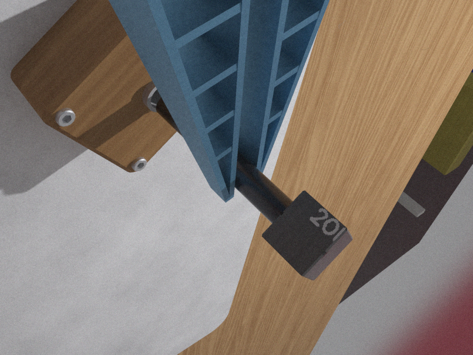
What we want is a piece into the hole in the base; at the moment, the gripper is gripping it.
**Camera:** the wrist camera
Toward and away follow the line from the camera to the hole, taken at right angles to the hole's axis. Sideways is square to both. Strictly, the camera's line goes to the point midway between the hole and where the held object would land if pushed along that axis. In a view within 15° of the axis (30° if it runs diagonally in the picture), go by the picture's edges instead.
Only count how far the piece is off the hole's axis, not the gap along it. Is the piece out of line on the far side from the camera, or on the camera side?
On the far side from the camera, 1.1 mm.
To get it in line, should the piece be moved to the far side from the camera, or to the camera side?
To the camera side, 1.1 mm.
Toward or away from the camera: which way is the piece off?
Away from the camera
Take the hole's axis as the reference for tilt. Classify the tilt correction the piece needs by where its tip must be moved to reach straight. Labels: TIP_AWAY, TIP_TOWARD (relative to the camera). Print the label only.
TIP_AWAY
